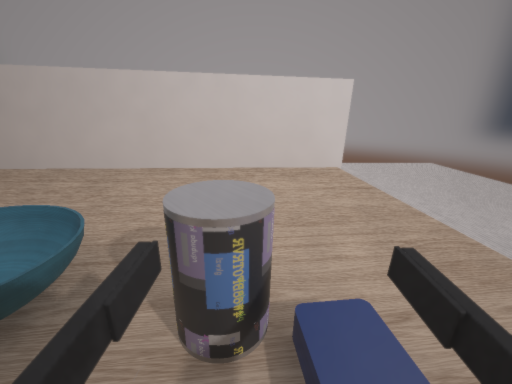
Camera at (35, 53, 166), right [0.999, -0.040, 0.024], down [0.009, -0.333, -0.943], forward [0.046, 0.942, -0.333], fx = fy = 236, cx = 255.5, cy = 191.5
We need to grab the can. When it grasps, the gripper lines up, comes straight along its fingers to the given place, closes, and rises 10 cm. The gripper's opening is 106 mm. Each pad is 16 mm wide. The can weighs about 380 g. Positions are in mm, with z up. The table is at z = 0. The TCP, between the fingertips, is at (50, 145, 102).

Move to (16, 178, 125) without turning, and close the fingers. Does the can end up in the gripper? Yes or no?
No

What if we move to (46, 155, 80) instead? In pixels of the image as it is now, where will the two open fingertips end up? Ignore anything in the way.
(164, 278) and (365, 283)

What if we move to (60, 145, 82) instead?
(187, 288) and (403, 293)

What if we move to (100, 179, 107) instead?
(264, 214) and (441, 218)

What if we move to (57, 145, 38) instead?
(186, 354) and (378, 358)
